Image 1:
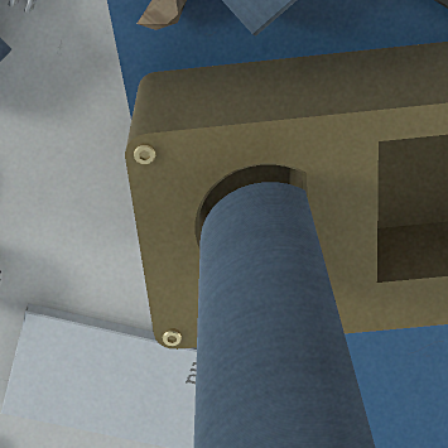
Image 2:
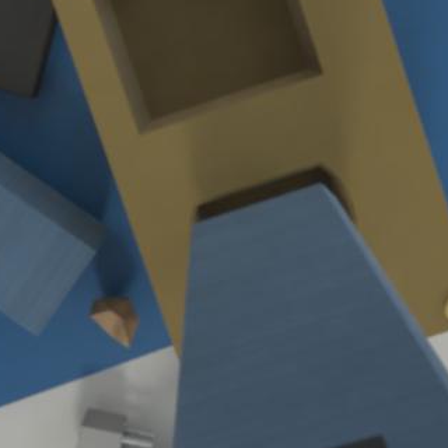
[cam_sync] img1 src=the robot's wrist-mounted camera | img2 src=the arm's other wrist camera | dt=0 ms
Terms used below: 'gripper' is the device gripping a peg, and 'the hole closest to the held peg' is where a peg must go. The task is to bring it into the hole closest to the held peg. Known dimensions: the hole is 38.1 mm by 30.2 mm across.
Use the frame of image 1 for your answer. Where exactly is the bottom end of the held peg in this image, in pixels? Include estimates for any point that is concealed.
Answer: [268, 242]

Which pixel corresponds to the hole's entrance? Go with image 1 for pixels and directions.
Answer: [265, 226]

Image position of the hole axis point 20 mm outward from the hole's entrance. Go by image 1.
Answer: [274, 267]

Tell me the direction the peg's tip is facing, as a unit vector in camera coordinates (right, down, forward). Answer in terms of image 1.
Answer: [0.02, -0.41, 0.91]

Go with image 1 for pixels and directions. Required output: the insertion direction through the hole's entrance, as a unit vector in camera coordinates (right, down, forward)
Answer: [-0.02, -0.40, 0.91]

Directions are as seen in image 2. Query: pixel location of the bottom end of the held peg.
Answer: [270, 246]

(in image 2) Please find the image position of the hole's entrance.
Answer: [272, 230]

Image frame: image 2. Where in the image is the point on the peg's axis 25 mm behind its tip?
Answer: [281, 289]

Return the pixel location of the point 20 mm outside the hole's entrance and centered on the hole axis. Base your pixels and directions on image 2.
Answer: [279, 256]

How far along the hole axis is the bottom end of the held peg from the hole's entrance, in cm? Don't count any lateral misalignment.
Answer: 1.0 cm

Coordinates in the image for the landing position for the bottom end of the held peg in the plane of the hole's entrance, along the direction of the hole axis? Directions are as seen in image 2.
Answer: [267, 233]

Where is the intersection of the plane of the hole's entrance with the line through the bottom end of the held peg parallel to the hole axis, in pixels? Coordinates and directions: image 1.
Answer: [263, 222]

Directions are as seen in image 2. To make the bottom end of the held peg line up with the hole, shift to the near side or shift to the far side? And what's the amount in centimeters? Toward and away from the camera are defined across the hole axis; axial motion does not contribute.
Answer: 0.0 cm

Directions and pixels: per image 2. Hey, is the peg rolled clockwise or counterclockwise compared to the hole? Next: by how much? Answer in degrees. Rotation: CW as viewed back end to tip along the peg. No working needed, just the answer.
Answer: 0 degrees

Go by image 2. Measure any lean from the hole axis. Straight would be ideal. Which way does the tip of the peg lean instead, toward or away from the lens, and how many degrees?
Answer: Toward the lens, 2°

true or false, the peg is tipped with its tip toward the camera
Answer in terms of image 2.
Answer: true

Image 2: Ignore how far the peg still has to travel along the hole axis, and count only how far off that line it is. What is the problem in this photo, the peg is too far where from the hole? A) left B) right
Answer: A
